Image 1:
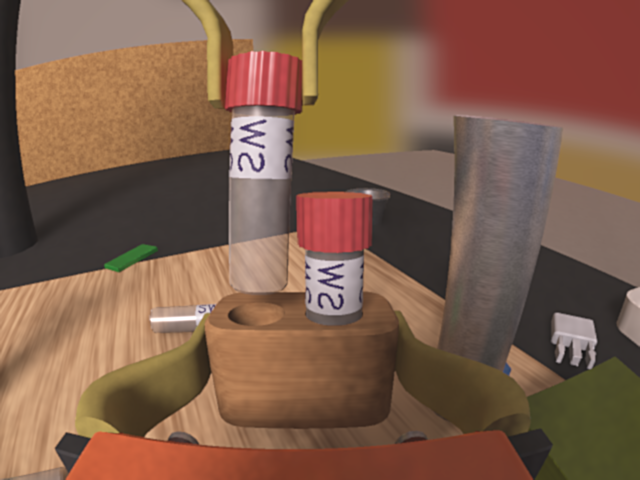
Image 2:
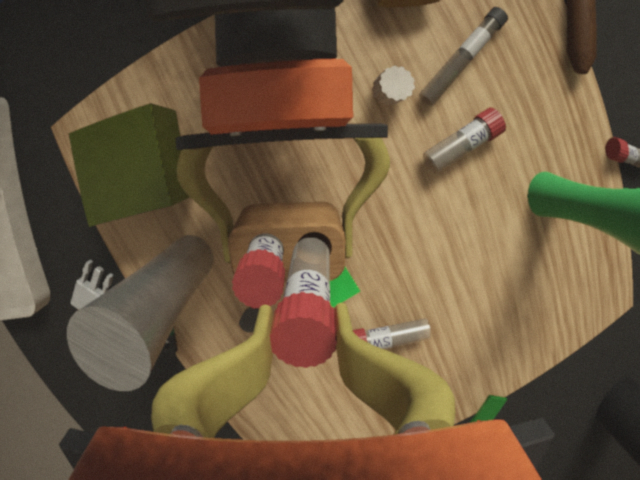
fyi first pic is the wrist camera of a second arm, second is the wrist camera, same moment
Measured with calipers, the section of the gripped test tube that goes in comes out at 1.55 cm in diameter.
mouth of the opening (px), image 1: (256, 313)
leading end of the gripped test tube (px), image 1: (258, 285)
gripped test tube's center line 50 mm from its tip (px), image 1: (264, 93)
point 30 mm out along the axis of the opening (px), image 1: (250, 205)
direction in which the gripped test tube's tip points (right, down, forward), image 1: [-0.05, 0.98, 0.21]
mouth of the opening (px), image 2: (314, 248)
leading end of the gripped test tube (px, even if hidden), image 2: (311, 253)
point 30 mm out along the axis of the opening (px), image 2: (316, 282)
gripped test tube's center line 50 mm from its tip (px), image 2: (304, 326)
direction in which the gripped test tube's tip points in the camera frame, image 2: [0.02, -0.41, 0.91]
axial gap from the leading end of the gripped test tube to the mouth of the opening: 0.88 cm
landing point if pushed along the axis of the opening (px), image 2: (310, 244)
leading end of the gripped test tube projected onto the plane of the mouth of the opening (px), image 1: (260, 315)

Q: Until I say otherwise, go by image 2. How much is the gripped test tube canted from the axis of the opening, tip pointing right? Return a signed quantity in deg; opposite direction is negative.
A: 3.2

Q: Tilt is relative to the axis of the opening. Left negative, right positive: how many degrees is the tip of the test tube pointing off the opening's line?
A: 3.2°

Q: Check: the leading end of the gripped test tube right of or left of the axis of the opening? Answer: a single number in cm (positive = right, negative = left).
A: -0.15

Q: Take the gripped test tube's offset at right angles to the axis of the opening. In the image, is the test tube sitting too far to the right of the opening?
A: No

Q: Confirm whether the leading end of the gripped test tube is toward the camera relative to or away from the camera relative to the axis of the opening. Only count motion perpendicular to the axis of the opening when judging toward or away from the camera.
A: toward
